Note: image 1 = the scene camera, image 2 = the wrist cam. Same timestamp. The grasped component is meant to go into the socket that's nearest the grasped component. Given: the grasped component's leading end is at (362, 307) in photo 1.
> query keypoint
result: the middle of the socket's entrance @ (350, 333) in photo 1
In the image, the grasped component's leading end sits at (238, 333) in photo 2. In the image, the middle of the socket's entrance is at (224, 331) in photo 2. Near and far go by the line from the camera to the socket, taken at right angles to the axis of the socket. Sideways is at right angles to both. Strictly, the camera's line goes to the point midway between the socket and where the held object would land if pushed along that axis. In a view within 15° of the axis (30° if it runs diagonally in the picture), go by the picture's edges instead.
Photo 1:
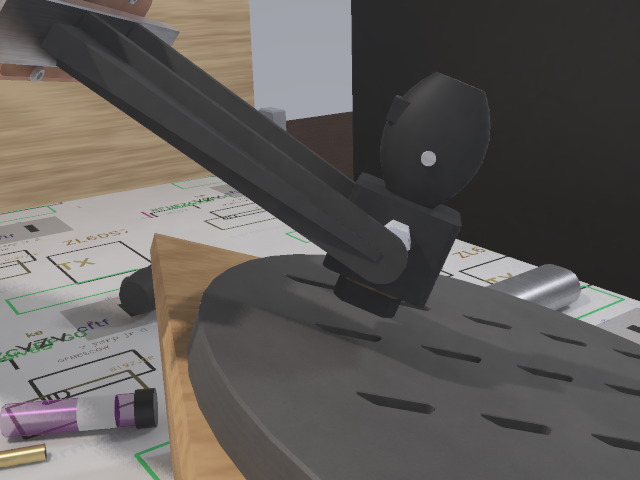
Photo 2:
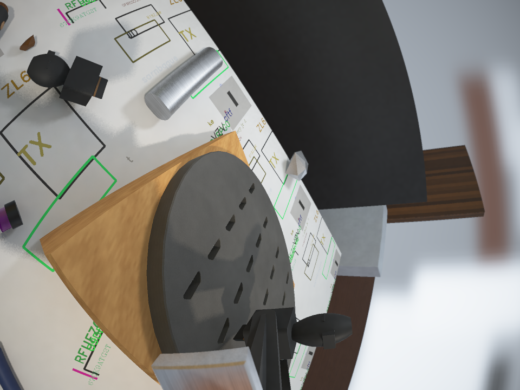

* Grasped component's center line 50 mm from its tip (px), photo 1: (423, 167)
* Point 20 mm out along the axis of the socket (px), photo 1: (369, 278)
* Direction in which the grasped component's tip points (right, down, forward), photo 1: [-0.36, 0.89, 0.27]
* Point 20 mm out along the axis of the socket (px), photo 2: (249, 331)
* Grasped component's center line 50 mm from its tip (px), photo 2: (309, 330)
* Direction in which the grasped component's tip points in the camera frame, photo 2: [-0.94, 0.19, 0.27]
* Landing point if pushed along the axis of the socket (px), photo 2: (225, 333)
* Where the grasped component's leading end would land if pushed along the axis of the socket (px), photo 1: (352, 335)
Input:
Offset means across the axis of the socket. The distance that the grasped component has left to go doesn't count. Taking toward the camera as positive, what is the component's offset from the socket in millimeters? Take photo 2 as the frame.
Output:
-1.8 mm
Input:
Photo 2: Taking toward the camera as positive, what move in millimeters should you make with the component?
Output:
1.8 mm
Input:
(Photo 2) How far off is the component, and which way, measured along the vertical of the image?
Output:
1.3 mm toward the bottom
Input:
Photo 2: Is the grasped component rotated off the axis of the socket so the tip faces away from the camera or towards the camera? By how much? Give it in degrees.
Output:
Towards, 5°
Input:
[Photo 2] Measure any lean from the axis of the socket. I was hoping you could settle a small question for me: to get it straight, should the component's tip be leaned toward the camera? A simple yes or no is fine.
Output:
No
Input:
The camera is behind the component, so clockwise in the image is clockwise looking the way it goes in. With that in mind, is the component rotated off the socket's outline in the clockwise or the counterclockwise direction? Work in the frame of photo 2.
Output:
It's rotated off in the clockwise direction.
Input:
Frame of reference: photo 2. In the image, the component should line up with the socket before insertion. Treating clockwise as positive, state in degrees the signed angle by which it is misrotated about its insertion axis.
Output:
+23°
